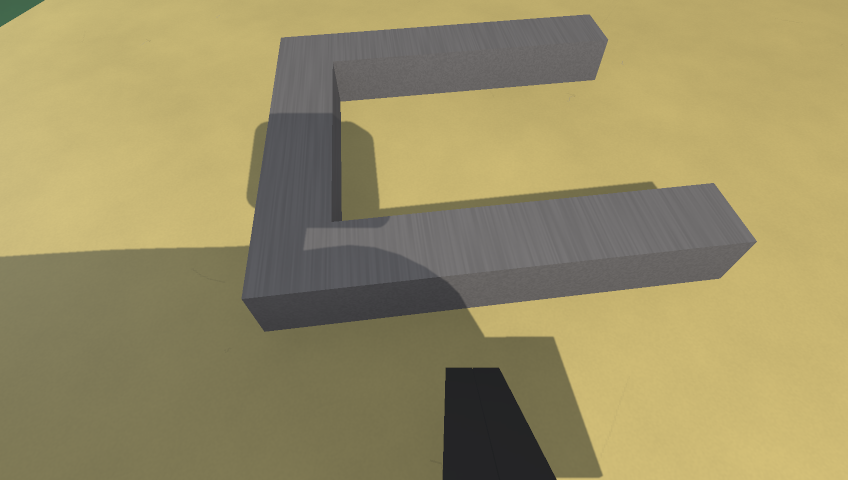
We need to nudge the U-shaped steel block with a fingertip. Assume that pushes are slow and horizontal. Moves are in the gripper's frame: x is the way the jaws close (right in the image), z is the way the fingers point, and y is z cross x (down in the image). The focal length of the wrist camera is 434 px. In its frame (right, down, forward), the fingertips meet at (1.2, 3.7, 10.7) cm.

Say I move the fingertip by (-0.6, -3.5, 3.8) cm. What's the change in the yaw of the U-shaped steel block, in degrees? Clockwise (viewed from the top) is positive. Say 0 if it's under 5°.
0
